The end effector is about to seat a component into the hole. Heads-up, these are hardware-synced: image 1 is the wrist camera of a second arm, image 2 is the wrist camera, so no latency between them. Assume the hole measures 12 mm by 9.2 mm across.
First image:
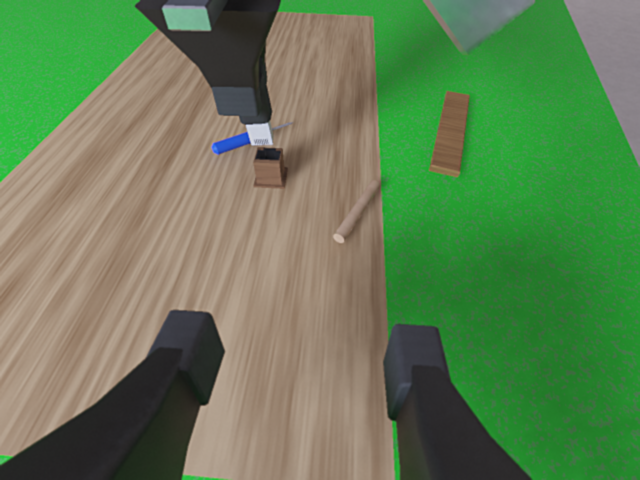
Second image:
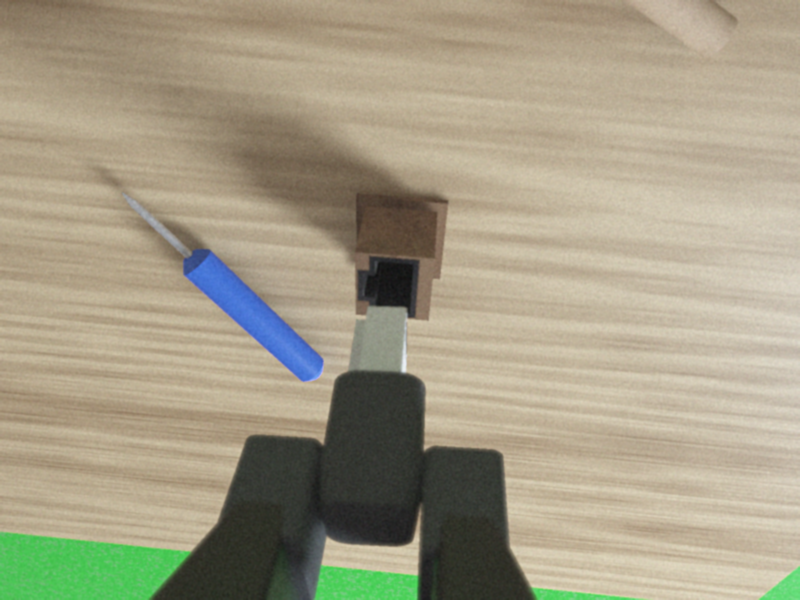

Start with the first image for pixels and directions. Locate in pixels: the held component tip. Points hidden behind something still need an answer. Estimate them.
[263, 141]
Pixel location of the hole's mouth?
[268, 155]
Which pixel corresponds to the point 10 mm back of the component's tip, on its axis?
[258, 125]
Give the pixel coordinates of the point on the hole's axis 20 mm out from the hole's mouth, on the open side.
[263, 124]
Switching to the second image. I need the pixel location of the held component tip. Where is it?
[388, 328]
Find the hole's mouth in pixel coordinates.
[393, 288]
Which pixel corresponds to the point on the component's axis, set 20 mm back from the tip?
[378, 427]
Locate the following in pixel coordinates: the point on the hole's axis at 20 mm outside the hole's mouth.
[382, 366]
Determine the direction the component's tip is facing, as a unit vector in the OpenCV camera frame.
[0.05, -0.72, 0.69]
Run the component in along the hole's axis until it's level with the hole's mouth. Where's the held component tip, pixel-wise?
[392, 295]
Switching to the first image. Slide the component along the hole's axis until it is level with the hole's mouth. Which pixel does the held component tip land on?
[265, 154]
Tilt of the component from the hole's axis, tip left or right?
Right
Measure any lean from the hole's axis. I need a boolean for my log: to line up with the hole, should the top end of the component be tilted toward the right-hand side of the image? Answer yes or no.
yes
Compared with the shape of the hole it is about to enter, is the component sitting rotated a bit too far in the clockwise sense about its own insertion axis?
No
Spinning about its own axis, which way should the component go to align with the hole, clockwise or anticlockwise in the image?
It should go clockwise.
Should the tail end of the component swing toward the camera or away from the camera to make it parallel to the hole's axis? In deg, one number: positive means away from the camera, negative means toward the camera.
0
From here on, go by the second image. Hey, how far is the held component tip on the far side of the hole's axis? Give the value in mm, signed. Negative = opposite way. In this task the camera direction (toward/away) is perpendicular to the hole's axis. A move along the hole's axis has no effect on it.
1.9
